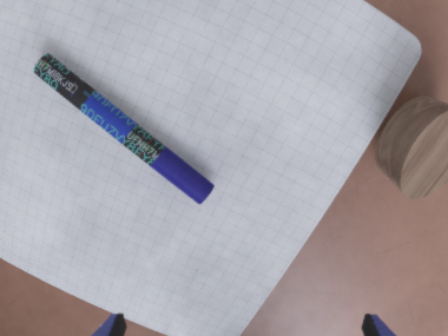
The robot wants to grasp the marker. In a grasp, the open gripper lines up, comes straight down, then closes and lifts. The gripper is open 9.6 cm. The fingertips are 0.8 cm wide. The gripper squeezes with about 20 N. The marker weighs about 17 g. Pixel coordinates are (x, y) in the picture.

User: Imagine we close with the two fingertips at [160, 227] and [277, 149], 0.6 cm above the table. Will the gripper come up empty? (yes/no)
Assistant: yes
